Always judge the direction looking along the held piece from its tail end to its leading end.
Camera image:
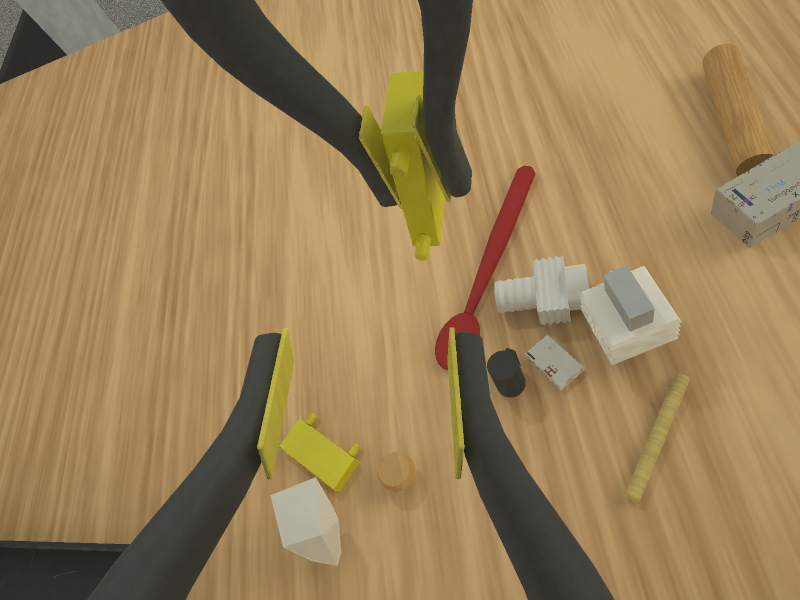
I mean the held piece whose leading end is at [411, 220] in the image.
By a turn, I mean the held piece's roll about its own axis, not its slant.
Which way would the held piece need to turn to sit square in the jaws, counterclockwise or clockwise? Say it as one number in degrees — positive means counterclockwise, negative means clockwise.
-10
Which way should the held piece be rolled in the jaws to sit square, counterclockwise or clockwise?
Clockwise
